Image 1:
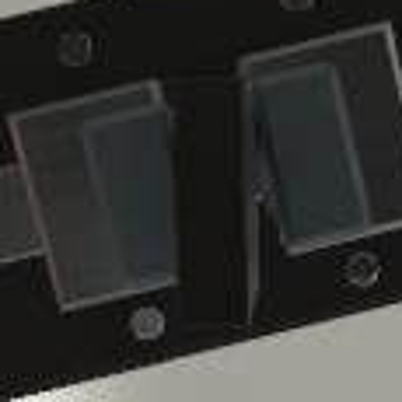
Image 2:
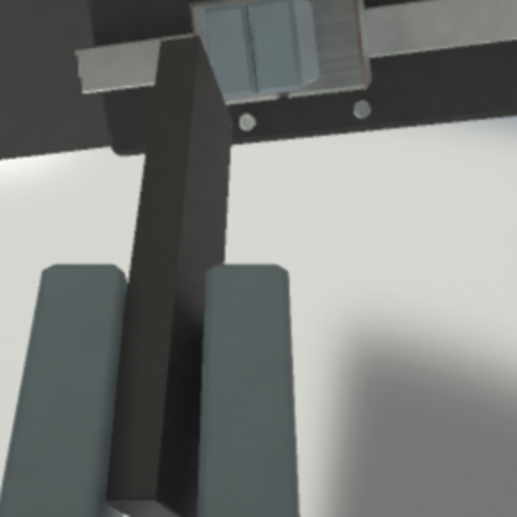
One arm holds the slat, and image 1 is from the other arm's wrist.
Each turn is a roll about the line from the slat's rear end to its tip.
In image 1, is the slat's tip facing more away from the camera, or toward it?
Toward
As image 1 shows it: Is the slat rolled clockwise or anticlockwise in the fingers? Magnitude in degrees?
Clockwise, 13 degrees
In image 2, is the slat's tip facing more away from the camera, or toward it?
Away
